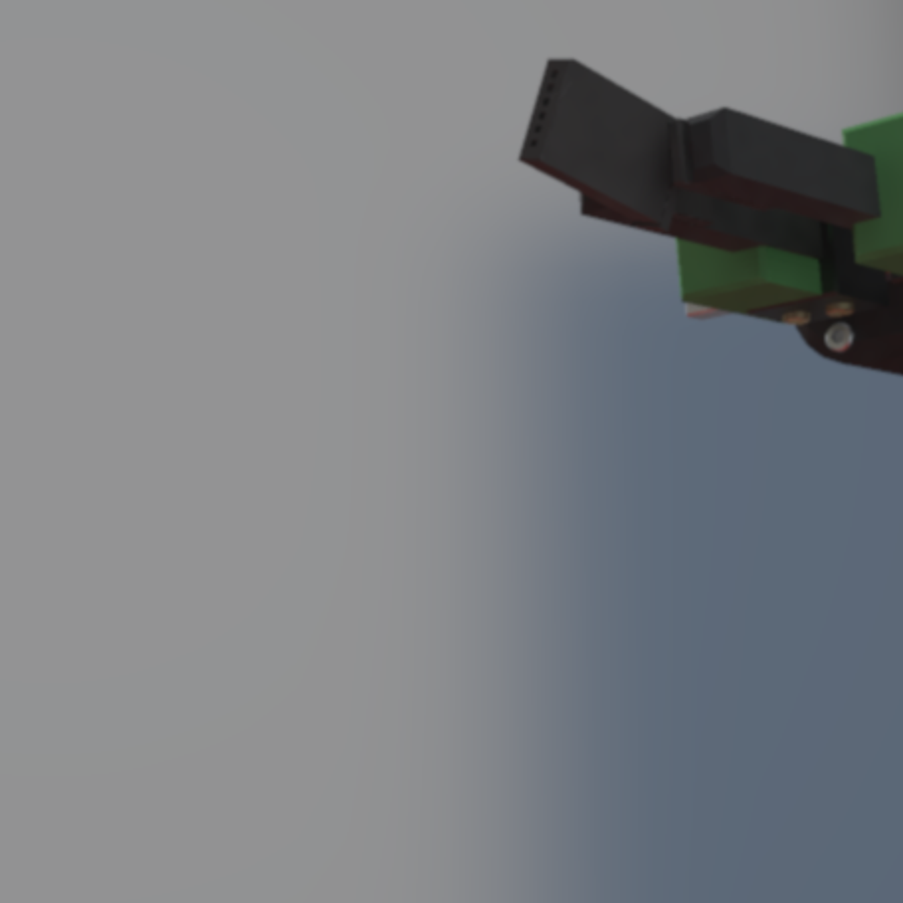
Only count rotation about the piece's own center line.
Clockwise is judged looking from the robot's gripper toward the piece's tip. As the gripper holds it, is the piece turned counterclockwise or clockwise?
counterclockwise
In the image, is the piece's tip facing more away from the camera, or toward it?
toward
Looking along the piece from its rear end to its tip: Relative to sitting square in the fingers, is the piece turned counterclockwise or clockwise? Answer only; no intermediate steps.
counterclockwise
